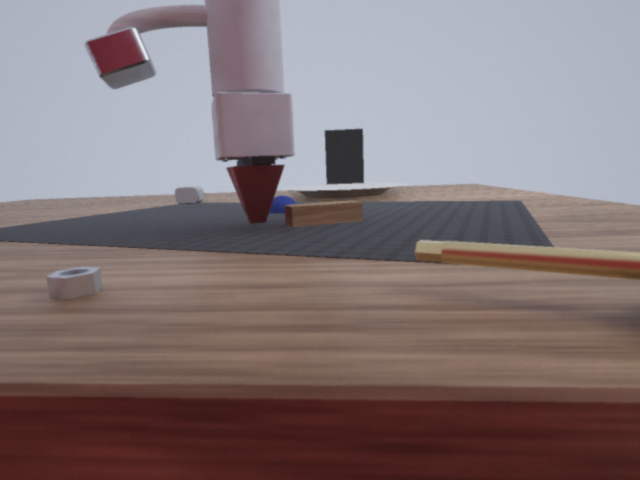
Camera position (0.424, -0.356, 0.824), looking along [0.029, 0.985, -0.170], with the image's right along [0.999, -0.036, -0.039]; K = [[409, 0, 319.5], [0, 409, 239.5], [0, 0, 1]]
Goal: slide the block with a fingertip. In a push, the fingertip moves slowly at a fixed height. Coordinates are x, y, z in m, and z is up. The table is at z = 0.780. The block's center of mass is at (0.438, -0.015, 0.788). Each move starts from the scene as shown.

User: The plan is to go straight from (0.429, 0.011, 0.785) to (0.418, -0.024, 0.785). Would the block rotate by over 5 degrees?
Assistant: Yes

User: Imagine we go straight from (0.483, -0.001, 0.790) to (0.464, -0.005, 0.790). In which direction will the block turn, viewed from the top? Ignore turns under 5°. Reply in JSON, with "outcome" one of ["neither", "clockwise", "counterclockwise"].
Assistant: {"outcome": "neither"}

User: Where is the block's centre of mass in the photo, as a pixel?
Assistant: (323, 213)

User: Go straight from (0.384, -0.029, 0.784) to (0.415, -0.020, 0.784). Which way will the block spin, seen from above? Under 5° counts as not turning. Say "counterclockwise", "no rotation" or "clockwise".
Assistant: no rotation

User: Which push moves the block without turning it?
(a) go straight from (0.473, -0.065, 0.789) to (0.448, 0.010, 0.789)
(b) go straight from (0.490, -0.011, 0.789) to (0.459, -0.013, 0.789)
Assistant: (b)

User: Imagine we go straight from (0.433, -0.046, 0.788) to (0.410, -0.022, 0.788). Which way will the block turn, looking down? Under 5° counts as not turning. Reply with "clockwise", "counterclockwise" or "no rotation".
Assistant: clockwise

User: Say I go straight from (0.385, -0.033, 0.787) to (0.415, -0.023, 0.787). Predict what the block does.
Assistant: It slides along with almost no turn.

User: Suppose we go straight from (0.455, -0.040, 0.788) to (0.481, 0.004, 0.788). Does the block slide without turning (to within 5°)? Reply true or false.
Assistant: false

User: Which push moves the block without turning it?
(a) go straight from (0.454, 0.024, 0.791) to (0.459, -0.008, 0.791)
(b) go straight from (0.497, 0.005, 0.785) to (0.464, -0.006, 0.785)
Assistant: (b)
